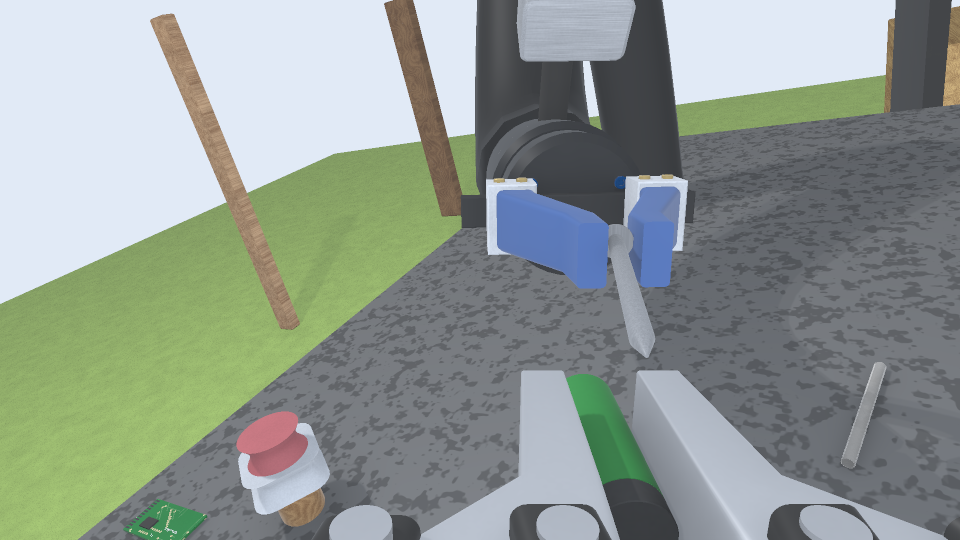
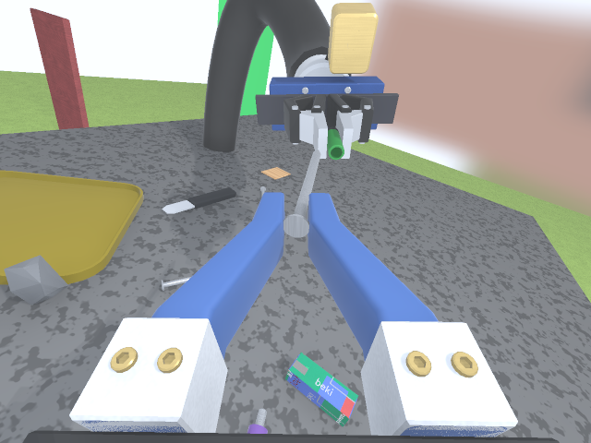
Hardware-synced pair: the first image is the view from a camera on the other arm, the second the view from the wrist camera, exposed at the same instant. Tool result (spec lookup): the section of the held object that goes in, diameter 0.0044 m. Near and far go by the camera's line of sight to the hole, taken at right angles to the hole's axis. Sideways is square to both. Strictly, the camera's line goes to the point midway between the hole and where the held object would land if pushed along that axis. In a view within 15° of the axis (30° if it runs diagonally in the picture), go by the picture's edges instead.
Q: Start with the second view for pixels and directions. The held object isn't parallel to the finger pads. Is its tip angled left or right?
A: right
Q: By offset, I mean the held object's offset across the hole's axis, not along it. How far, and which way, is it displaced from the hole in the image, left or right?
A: 10 mm left
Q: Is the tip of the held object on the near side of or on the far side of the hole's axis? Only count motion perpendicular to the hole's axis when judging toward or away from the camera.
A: near side
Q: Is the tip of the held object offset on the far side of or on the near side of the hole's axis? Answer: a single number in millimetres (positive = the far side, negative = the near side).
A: -7
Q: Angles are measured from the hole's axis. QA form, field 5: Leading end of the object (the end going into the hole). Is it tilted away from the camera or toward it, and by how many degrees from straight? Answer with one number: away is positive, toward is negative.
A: 5°
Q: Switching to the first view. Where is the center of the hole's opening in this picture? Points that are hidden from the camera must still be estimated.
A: (581, 401)
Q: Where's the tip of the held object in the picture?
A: (646, 356)
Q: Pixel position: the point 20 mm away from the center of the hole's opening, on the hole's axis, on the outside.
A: (561, 348)
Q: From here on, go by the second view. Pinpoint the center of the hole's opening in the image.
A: (336, 152)
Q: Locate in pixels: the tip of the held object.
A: (318, 149)
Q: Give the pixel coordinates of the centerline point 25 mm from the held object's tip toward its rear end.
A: (312, 169)
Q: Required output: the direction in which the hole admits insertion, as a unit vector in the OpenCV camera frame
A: [0.01, -0.63, 0.77]
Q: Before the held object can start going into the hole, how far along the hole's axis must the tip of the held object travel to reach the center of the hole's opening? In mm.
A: 6 mm
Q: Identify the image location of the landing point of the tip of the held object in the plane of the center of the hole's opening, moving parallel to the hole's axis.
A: (317, 145)
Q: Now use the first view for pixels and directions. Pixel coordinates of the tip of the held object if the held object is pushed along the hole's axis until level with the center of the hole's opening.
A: (658, 373)
